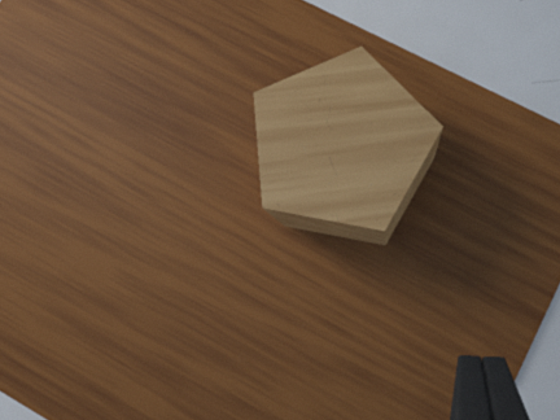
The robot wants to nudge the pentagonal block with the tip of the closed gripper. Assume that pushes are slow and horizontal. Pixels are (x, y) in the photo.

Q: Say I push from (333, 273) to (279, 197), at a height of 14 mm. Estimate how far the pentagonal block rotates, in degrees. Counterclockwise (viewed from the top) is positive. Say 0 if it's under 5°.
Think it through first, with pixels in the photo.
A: In the photo, it goes mostly up.
The center of mass is at (345, 155).
The push's line passes left of the center of mass.
Pushing up, left of the center of mass, turns it clockwise.
Answer: -26
